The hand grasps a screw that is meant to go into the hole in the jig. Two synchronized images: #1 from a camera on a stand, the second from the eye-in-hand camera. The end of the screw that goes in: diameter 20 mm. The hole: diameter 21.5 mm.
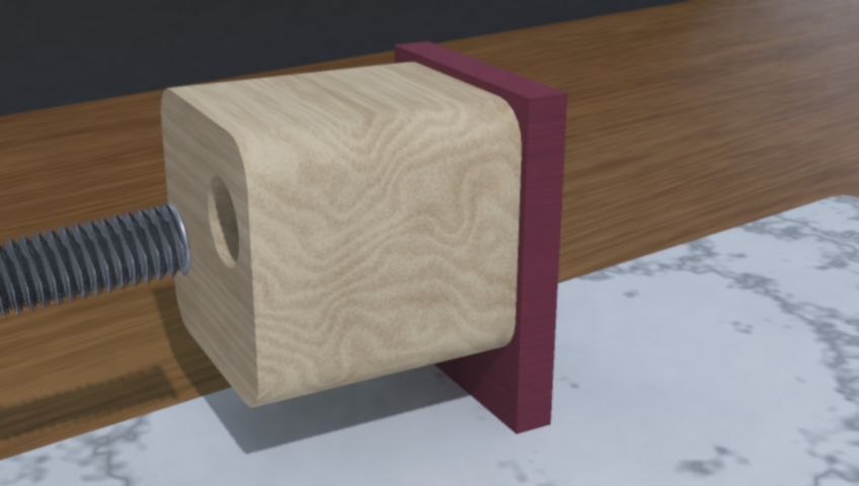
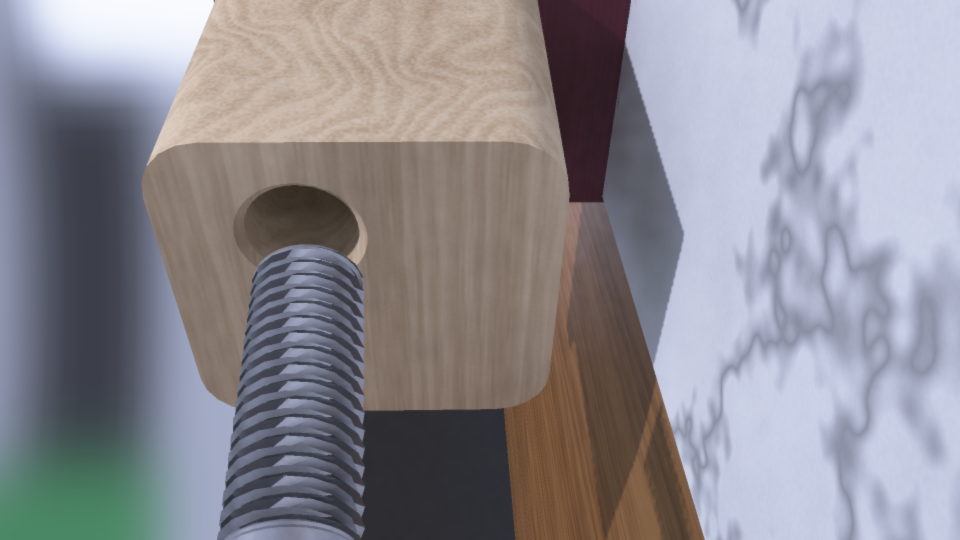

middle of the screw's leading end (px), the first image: [179, 237]
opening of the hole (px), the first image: [223, 222]
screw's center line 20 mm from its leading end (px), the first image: [102, 255]
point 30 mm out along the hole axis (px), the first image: [108, 241]
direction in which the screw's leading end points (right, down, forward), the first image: [0.88, -0.23, 0.42]
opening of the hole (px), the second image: [300, 236]
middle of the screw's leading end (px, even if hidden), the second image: [308, 282]
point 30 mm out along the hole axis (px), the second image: [278, 358]
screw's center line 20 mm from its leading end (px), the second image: [302, 369]
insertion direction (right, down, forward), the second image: [-0.03, -0.69, 0.73]
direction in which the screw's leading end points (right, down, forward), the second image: [-0.09, -0.69, 0.72]
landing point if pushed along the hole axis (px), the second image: [315, 239]
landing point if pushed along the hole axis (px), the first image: [222, 230]

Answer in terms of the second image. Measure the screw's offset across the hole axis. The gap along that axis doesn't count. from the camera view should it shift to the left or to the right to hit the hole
to the left

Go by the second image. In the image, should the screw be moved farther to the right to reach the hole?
No

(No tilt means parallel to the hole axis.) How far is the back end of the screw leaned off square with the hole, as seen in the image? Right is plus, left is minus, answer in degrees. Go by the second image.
4°

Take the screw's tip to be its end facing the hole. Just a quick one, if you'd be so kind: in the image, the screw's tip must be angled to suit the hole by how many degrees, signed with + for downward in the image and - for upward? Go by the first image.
+3°

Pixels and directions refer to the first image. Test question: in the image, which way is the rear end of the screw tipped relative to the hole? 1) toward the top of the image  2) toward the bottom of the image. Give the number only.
2

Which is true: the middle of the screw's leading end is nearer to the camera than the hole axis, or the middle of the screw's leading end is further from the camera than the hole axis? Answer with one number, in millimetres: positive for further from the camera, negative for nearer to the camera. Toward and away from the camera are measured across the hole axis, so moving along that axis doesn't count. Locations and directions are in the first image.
2

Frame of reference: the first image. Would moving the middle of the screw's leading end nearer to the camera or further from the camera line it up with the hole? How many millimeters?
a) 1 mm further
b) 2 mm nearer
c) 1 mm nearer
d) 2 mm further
b
